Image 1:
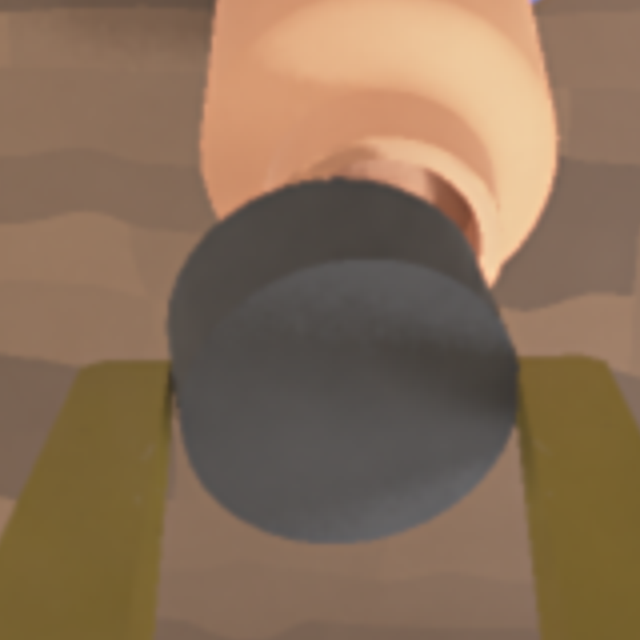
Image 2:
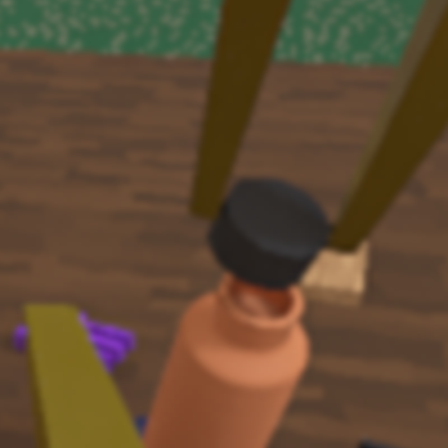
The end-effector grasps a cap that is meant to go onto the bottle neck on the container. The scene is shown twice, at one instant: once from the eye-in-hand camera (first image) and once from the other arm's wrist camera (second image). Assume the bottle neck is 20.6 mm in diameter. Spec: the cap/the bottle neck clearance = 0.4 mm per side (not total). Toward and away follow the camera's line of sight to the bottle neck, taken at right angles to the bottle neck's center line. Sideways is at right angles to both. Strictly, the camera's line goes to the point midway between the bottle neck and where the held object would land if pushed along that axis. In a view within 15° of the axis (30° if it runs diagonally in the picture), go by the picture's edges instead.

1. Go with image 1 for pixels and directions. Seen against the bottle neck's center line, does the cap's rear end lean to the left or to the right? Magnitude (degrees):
right, 8°

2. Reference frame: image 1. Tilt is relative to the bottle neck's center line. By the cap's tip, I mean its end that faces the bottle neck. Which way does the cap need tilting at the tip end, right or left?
Right

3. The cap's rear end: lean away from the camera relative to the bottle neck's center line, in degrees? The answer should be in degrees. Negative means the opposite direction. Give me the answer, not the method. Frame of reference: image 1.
0

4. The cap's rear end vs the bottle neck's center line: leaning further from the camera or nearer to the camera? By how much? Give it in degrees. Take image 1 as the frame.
0°

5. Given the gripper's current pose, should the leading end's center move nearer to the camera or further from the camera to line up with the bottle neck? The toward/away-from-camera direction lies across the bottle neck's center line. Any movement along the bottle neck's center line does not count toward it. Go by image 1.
further

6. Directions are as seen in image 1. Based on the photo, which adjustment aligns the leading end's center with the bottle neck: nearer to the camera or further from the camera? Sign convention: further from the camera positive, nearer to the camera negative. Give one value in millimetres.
1
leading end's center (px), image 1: [327, 318]
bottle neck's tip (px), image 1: [383, 247]
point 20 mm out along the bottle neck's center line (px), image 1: [389, 378]
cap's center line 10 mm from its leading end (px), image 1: [346, 388]
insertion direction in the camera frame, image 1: [-0.01, -0.55, 0.83]
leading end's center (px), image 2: [257, 250]
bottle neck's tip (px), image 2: [261, 295]
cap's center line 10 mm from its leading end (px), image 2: [274, 223]
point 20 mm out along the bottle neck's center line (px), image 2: [284, 238]
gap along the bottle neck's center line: 13 mm
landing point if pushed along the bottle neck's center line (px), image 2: [243, 287]
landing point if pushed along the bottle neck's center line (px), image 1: [327, 236]

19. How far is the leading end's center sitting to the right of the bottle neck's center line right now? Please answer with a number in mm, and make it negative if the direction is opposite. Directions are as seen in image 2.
-5
